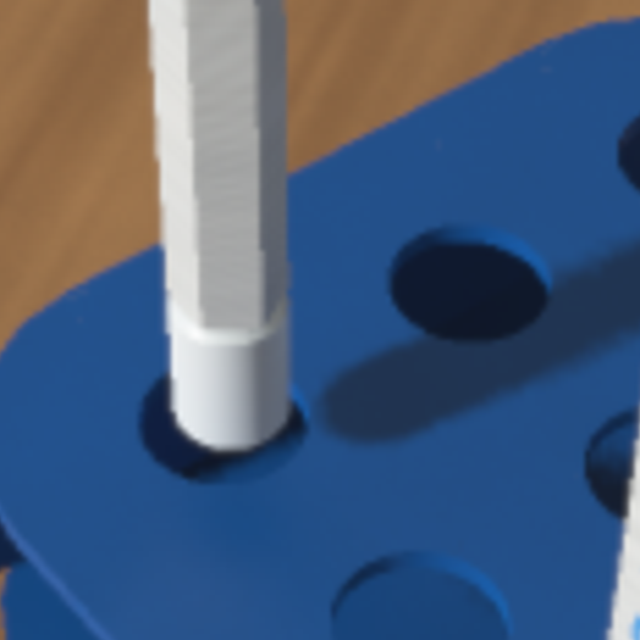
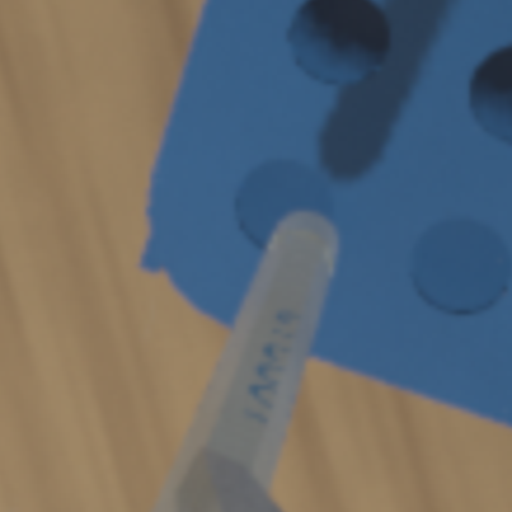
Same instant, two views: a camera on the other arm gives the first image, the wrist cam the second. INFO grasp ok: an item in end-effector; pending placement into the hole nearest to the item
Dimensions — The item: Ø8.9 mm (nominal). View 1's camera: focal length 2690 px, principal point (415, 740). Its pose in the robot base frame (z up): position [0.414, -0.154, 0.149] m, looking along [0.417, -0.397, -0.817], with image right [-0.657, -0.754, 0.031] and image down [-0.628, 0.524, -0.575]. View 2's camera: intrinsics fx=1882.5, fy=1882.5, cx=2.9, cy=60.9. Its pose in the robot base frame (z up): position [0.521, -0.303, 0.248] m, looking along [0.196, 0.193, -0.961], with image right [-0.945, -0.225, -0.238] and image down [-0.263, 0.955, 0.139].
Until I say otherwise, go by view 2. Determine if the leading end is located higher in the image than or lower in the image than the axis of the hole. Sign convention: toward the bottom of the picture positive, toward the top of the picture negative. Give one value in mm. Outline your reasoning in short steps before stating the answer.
Leading end at (306, 241), hole at (284, 207)
Gap along the axis ≈ 6.1 mm
Pushed straight in, it lands at (309, 231)
Its miss has a component of 23.1 px toward the bottom of the picture
Scale that way ≈ 6.96 px/mm
Offset = 23.1 / 6.96 = 3.3 mm
So: 3.3
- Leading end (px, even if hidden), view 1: (232, 413)
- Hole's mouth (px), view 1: (223, 419)
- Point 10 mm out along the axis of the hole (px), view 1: (219, 331)
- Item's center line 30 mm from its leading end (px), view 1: (221, 114)
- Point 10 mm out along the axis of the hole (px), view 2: (277, 222)
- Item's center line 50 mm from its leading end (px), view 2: (269, 344)
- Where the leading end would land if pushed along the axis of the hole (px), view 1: (234, 465)
